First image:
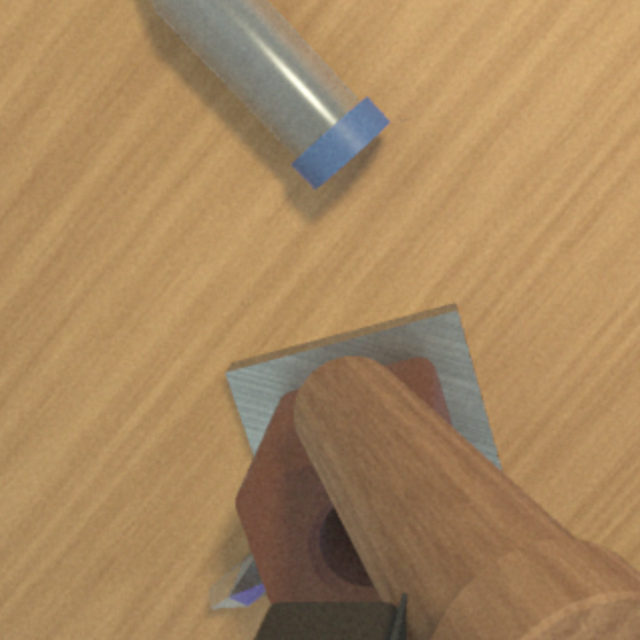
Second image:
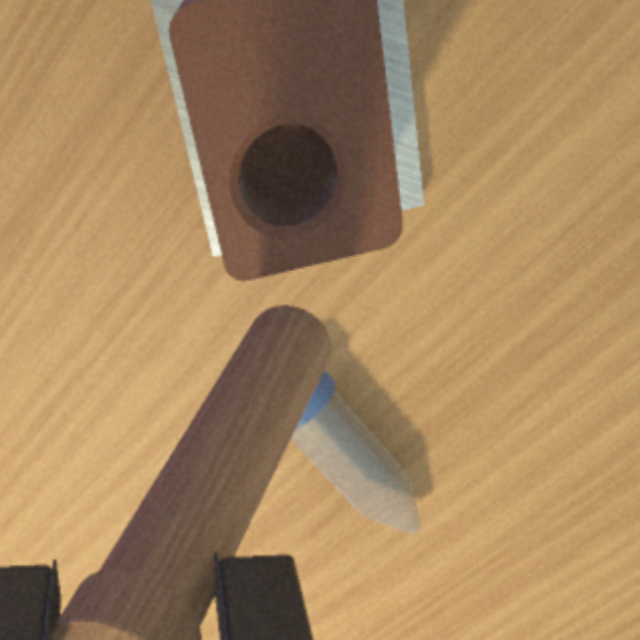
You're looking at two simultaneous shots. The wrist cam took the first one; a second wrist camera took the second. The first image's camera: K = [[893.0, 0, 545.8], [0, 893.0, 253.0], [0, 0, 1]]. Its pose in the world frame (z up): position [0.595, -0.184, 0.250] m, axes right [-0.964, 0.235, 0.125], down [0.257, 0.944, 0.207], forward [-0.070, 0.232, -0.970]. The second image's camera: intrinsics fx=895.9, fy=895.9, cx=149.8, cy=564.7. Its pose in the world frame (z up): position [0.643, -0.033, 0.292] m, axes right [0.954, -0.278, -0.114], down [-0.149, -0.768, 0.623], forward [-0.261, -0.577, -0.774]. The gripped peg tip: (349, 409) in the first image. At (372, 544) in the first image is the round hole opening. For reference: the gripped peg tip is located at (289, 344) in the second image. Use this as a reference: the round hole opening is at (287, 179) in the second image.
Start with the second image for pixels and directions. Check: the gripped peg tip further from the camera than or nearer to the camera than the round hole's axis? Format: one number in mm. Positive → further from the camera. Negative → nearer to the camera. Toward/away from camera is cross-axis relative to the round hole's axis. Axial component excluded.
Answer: 34.7

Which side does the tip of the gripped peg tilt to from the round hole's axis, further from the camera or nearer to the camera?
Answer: Nearer

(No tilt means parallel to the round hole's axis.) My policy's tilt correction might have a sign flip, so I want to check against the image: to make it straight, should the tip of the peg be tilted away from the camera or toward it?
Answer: The tip should be tilted away from the camera.

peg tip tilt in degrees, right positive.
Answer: 16
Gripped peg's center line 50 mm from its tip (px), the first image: (419, 500)
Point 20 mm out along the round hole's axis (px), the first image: (365, 600)
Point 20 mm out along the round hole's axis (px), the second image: (287, 207)
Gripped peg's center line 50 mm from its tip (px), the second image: (221, 468)
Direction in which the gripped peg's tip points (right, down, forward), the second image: [0.38, -0.67, 0.64]
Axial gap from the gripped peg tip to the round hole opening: 11.5 mm
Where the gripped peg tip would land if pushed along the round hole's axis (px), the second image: (288, 324)
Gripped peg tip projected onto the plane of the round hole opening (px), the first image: (354, 388)

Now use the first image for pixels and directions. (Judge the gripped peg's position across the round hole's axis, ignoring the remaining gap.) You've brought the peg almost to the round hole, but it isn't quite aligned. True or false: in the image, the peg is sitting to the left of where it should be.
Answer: True

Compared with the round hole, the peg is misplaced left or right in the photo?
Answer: Left
